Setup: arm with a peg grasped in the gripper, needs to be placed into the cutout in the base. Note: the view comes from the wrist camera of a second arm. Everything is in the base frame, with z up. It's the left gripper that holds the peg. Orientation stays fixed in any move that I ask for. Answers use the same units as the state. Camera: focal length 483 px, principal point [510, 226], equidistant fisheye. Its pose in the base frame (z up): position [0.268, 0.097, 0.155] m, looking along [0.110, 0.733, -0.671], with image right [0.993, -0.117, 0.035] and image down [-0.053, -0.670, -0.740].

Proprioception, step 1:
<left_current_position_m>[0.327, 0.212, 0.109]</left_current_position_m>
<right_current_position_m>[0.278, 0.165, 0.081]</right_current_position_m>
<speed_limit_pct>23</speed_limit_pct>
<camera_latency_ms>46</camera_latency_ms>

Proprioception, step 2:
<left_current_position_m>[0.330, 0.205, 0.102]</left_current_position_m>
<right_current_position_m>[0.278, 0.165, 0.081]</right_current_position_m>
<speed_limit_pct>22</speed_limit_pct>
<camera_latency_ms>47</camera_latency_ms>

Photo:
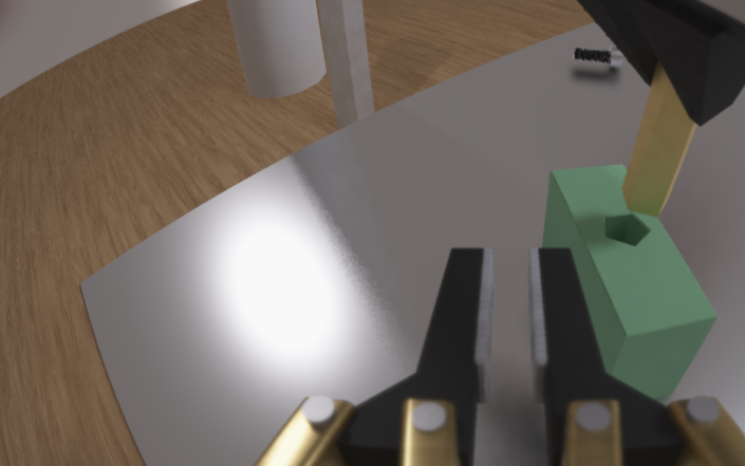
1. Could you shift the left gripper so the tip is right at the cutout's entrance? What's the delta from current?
[-0.004, 0.000, -0.012]
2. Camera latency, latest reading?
47 ms
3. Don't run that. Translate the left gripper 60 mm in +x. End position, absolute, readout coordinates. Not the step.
[0.390, 0.205, 0.102]
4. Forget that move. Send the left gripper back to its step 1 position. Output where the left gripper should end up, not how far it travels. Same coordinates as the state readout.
[0.327, 0.212, 0.109]
